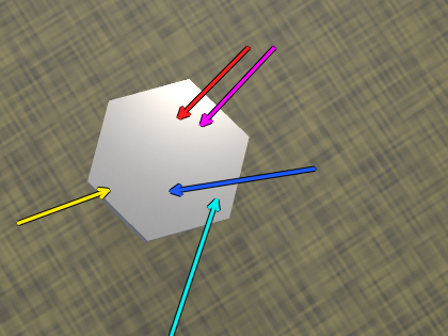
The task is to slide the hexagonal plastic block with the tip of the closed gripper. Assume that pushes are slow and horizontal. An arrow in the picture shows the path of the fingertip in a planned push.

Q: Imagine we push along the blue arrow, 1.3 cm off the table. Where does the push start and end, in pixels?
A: From (314, 168) to (171, 191)

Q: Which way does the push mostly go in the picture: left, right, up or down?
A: left

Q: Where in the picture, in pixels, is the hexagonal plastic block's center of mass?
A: (165, 166)

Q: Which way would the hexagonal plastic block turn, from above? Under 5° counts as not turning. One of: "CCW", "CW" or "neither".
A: CW
